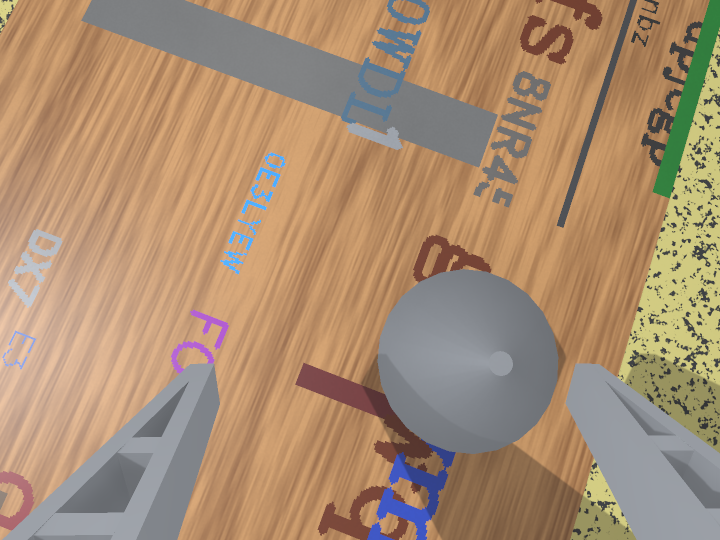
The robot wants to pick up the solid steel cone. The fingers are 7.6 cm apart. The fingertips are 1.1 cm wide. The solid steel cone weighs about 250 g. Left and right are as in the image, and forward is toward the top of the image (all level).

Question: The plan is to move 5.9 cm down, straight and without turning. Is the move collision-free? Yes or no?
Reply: No

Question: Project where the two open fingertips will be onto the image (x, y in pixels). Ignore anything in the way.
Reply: [264, 369] and [492, 369]
